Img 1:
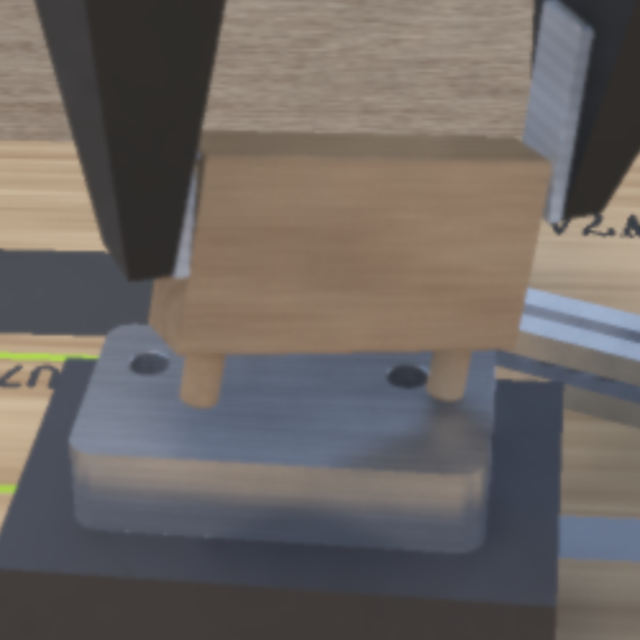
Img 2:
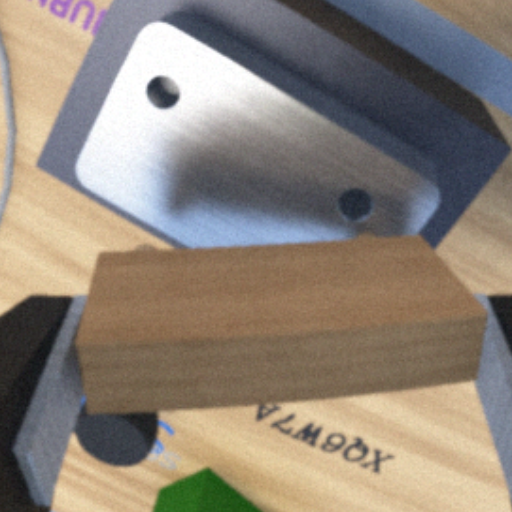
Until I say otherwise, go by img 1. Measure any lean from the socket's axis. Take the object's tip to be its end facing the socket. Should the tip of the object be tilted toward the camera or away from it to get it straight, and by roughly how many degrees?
Away from the camera, 11°
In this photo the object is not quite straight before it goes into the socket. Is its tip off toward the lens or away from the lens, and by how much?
Toward the lens, 11°
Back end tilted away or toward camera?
away
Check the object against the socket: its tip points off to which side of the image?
Left
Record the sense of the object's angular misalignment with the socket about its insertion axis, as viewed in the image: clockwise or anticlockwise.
anticlockwise
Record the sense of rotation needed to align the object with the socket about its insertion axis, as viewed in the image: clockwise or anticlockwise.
clockwise
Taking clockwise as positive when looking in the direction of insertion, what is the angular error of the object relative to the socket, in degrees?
-30°
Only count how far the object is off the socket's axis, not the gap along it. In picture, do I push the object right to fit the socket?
No
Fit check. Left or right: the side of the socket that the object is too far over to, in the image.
Right
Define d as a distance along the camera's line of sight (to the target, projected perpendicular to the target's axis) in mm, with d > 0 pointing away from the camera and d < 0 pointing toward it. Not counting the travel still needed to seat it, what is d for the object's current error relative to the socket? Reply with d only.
-16.8
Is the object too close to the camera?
Yes.
